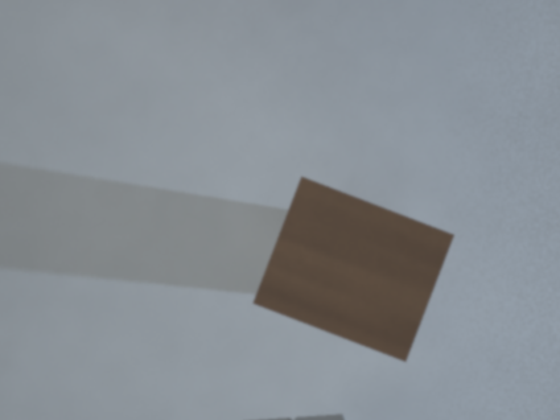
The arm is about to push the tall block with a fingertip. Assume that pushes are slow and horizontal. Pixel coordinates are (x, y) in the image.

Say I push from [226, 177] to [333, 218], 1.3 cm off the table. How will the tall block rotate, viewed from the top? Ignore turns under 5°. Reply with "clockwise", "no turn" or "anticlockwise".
clockwise
